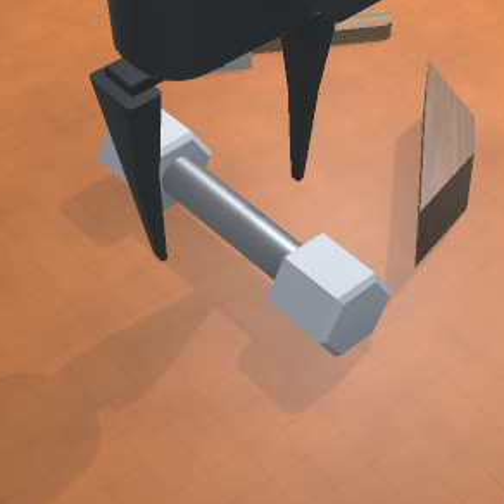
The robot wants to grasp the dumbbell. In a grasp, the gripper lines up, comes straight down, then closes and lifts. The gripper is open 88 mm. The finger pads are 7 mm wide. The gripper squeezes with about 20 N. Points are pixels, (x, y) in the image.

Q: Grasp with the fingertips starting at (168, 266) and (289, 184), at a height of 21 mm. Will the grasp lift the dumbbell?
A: Yes
